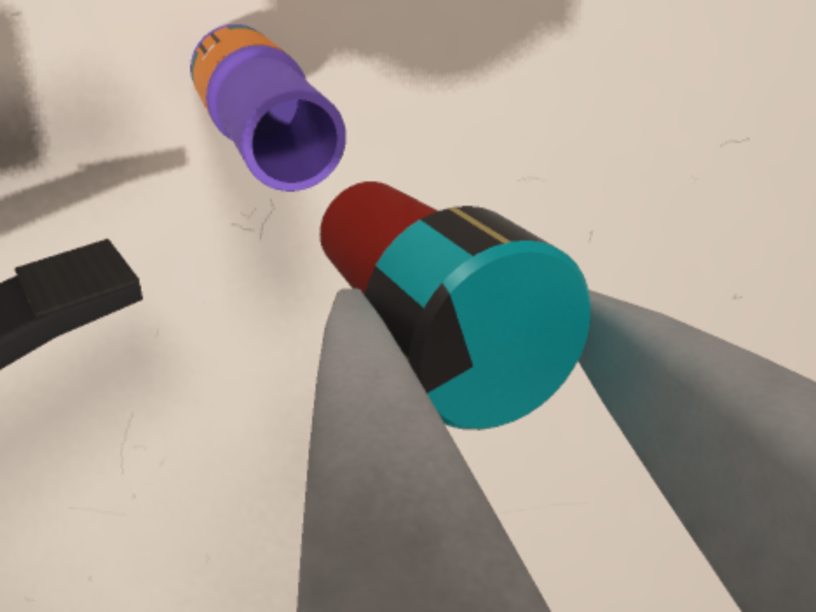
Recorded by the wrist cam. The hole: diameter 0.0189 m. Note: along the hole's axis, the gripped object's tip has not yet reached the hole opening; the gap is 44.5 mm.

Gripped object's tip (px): [363, 226]
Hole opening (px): [294, 141]
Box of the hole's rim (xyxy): [252, 99, 337, 182]
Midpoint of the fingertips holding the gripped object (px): [458, 307]
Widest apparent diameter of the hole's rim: 87 px
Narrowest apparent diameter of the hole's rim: 80 px
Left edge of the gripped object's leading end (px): [319, 232]
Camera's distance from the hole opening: 16.9 cm
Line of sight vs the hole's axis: 22°
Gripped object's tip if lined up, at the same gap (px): [361, 222]
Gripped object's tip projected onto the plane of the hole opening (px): [296, 144]
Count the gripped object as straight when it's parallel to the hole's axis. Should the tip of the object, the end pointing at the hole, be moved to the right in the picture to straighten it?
Yes
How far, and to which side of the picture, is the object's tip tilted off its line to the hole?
9° to the left
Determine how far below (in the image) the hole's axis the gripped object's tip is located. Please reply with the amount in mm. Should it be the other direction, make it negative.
1
